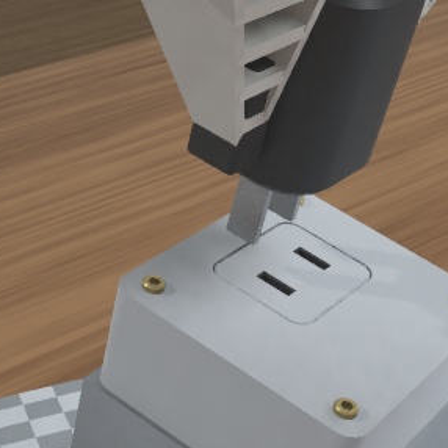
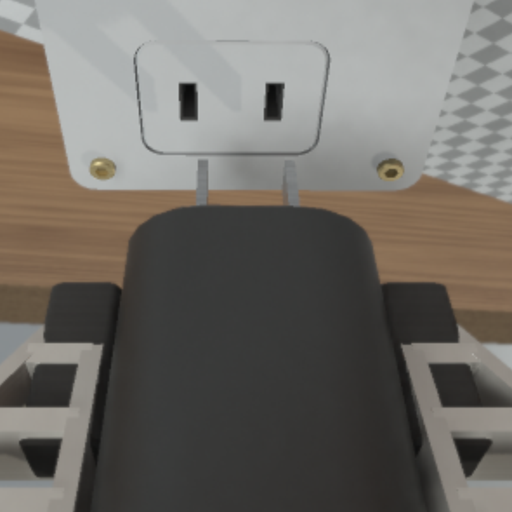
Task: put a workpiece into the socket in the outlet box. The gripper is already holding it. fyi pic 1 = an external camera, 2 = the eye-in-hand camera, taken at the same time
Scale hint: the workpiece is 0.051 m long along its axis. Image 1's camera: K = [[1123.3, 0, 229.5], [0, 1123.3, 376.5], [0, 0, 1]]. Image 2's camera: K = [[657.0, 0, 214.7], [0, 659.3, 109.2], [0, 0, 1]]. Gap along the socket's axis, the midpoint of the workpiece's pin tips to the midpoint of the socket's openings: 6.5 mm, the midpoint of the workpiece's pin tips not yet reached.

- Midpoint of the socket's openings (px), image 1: (294, 270)
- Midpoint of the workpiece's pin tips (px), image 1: (260, 225)
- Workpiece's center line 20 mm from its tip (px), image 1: (288, 131)
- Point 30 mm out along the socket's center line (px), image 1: (338, 132)
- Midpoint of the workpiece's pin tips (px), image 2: (245, 173)
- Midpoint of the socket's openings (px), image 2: (231, 102)
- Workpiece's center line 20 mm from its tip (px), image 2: (248, 288)
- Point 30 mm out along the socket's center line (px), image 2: (234, 273)
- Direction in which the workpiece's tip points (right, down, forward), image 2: [0.02, -0.66, 0.75]
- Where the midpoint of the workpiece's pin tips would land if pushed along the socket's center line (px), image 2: (244, 143)
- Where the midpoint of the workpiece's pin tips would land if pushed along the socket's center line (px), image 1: (252, 253)
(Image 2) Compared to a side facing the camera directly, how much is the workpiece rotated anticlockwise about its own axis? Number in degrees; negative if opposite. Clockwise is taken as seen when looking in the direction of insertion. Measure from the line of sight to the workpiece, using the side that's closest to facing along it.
-3
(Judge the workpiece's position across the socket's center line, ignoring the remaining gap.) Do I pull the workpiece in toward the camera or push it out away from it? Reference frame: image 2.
Pull it in toward the camera, 8.5 mm.
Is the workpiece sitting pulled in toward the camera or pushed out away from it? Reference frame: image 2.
Pushed out away from the camera, 8.5 mm.
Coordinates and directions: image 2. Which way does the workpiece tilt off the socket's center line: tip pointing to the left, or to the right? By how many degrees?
1 degree right
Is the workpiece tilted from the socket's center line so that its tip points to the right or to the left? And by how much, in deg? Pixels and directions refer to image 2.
1 degree right
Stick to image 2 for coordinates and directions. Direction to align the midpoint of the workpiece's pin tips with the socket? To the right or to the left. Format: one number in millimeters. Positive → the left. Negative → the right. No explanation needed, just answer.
1.8
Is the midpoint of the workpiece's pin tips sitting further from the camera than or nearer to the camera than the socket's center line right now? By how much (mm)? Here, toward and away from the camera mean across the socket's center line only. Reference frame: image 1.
1.5 mm further
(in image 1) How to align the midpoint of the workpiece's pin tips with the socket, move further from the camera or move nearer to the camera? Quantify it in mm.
1.5 mm nearer
